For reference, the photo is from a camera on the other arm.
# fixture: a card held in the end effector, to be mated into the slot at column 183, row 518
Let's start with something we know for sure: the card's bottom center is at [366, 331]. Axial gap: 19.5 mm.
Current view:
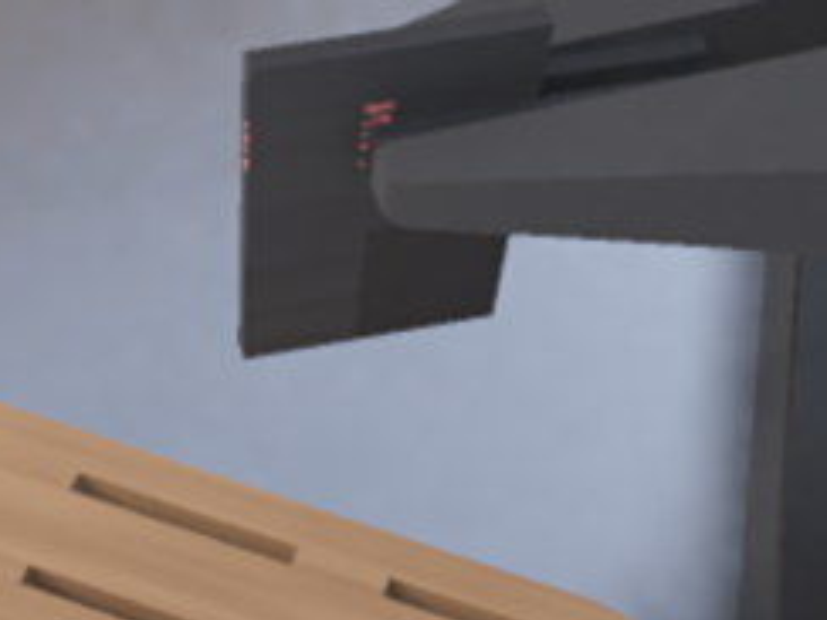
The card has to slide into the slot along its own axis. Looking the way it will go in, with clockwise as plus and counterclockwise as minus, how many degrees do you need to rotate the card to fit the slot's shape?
+35°

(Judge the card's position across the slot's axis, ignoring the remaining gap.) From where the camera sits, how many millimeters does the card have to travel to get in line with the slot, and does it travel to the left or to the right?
17.2 mm, to the left

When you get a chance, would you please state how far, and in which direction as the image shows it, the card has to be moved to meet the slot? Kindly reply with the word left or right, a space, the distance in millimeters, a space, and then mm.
left 17.2 mm

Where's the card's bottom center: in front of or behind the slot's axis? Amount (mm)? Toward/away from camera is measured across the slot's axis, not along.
7.9 mm behind

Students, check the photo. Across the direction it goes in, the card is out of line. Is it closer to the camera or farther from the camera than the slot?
Farther

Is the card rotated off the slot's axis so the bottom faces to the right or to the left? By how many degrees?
1 degree left

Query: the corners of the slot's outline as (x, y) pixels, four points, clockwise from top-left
[78, 471], [299, 546], [290, 565], [68, 490]

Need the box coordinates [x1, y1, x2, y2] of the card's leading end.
[237, 301, 493, 361]

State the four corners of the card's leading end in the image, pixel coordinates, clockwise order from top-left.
[237, 344], [486, 301], [493, 317], [243, 361]

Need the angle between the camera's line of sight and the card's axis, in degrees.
42

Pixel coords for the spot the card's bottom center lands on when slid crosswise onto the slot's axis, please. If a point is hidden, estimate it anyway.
[176, 394]

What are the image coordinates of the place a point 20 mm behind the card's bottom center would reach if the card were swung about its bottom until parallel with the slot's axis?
[383, 165]

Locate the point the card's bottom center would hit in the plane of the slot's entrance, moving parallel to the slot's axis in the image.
[353, 459]
